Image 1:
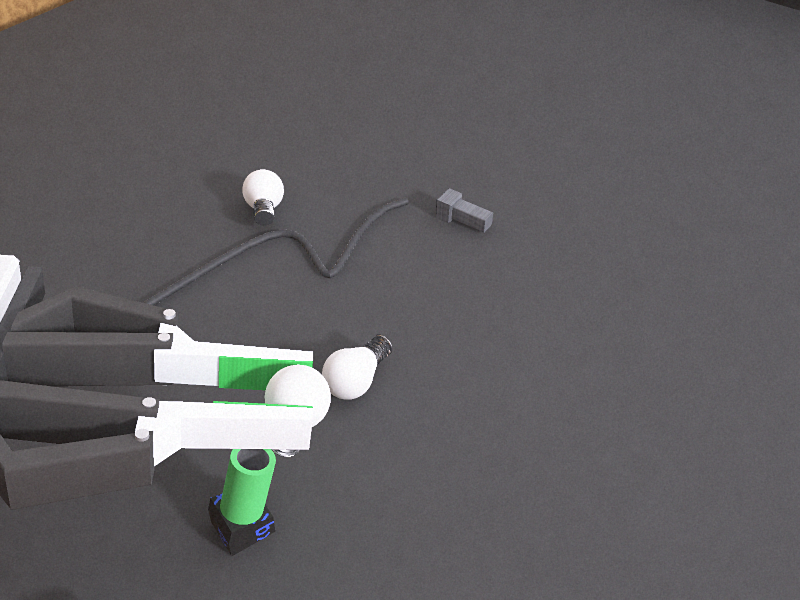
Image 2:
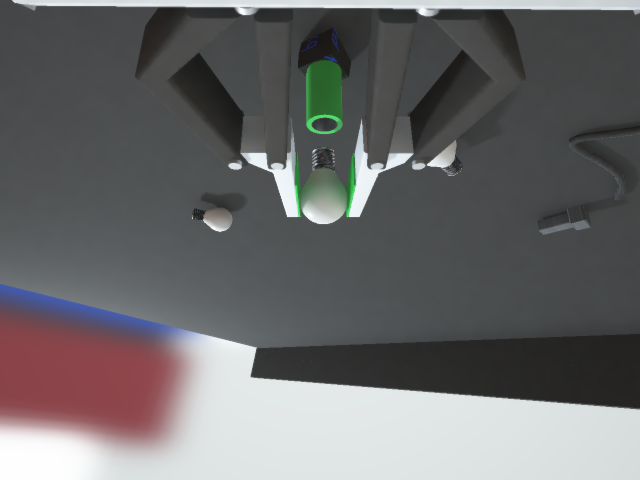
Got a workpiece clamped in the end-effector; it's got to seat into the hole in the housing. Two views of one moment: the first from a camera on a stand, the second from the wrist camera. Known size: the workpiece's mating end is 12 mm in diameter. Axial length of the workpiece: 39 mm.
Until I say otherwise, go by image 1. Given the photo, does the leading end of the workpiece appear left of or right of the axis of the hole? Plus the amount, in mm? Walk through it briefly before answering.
Leading end at [284, 446], hole at [253, 458]
Gap along the axis ≈ 8.9 mm
Pushed straight in, it lands at [280, 462]
Its miss has a component of 27.8 px right
Scale that way ≈ 2.52 px/mm
Offset = 27.8 / 2.52 = 11.0 mm
Answer: 11.0 mm right
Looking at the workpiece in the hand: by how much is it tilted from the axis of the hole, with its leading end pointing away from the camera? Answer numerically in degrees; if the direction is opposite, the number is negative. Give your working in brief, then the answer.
Leading end at [284, 446]
30 mm back along its center line: [299, 391]
If it were straight, that would be at [299, 391]
The difference has a component of 0.0 px away from the camera
At about 1.79 px/mm, that's 0.0 / 1.79 = 0.0 mm
Its back end leans asin(0.0 / 30) = 0° that way
Answer: 0
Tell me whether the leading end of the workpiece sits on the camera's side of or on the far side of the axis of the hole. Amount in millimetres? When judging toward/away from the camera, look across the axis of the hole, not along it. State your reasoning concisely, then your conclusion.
Image 1: leading end at [284, 446], hole at [253, 458]
Image 2: leading end at [323, 151], hole at [324, 124]
Let g be the gap along the axis, d the offset away from image 1's camera, and s the offset to the right in image 1
s ≈ 11.0 mm
In image 1 it looks 6.7 mm out along the axis: 0.69 g + 0.73 d - 0.02 s = 6.7
In image 2 it looks -0.8 mm across the axis (right is positive): 0.99 d - 0.17 s = -0.8
Solving: g = 8.9 mm, d = 1.1 mm
Answer: 1.1 mm to the far side
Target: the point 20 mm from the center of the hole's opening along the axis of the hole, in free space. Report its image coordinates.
[261, 422]
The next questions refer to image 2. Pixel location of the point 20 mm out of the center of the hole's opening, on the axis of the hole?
[324, 162]
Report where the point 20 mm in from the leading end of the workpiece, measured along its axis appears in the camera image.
[323, 187]
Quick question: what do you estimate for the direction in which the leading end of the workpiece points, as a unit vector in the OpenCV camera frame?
[-0.01, -0.98, 0.21]
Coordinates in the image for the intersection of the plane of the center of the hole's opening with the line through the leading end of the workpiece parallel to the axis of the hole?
[323, 136]
